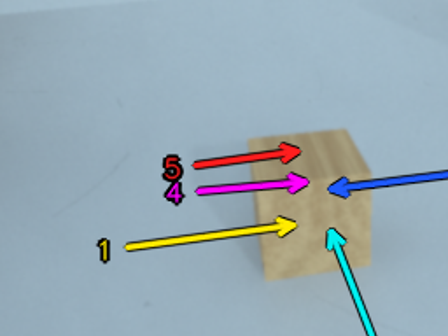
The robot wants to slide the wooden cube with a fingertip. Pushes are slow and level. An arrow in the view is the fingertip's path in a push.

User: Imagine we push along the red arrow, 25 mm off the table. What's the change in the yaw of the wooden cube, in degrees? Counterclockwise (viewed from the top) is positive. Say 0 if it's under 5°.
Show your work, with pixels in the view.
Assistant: The push goes from [195, 165] to [297, 151].
In the view, it goes mostly right.
The center of mass is at [307, 200]. Projected to the push's height, it's at [306, 174].
The push's line passes above the center of mass.
Pushing right, above the center of mass, turns it clockwise.
Answer: -35
